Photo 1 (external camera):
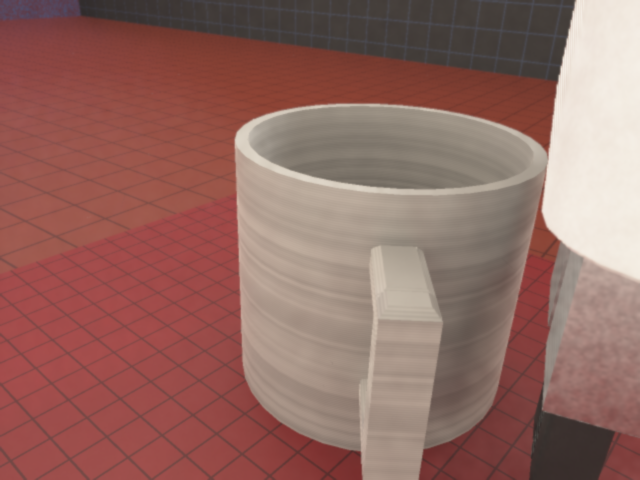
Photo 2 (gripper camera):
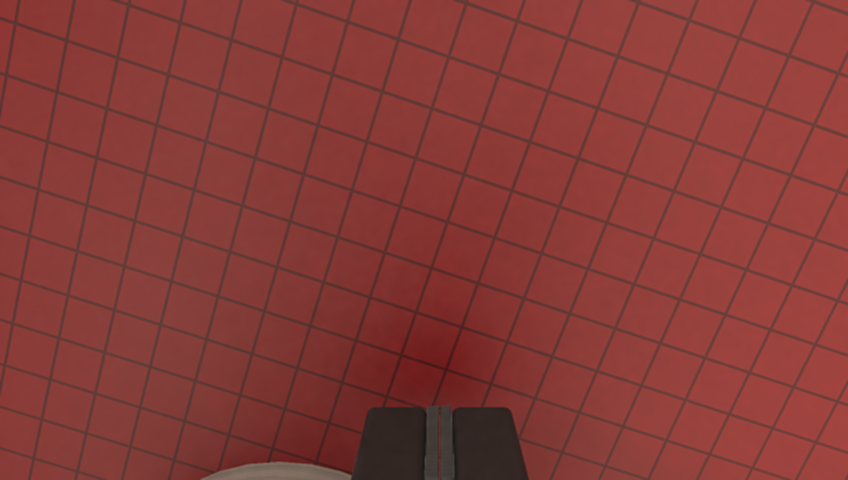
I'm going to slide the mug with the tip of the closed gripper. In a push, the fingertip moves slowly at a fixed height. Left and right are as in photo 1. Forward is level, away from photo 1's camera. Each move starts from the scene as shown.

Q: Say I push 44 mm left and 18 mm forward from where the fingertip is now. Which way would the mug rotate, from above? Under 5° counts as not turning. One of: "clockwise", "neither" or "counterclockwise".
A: clockwise

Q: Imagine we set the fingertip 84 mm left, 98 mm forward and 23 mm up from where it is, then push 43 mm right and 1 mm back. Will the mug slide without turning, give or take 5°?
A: No

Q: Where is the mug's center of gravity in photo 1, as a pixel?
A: (376, 285)

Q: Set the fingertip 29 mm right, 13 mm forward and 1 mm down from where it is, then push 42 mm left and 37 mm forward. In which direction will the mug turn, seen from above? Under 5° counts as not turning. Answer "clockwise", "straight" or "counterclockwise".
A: counterclockwise

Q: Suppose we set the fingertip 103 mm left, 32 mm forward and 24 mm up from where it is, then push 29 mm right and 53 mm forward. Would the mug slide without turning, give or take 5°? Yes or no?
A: No

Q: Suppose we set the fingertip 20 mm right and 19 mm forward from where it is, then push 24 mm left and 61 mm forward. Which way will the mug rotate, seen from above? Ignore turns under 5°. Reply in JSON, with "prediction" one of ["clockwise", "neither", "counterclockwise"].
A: {"prediction": "counterclockwise"}

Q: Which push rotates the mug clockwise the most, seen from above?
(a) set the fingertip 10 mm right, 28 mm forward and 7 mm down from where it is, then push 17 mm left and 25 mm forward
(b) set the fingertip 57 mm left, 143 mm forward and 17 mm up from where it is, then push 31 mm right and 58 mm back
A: (b)

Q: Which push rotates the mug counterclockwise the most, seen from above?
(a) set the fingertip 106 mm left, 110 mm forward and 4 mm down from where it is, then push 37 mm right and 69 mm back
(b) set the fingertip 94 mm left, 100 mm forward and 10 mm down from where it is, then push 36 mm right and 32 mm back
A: (a)

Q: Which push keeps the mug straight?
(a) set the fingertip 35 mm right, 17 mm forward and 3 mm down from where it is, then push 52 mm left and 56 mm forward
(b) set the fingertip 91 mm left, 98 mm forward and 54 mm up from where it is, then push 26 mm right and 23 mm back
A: (b)
